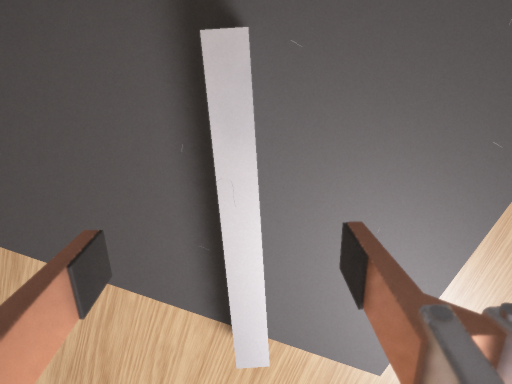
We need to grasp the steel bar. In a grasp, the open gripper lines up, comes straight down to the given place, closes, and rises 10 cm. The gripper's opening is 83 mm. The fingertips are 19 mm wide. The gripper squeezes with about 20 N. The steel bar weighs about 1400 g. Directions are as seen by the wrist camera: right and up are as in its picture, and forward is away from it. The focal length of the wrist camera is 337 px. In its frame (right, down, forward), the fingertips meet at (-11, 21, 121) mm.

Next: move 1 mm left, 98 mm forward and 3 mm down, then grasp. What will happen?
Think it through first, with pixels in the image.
Open fingertips: (172, 230) and (300, 226)
Their height above the table: 31 mm
Way in: clear.
Between the pads: nothing. They close 2 mm short of it.
Answer: The fingers miss it, and close on air.

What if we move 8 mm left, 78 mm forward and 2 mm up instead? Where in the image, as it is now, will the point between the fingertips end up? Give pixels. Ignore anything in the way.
(223, 223)

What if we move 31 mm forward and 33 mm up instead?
(231, 164)

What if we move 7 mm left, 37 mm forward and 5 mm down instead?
(217, 247)

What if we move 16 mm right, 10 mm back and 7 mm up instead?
(271, 233)
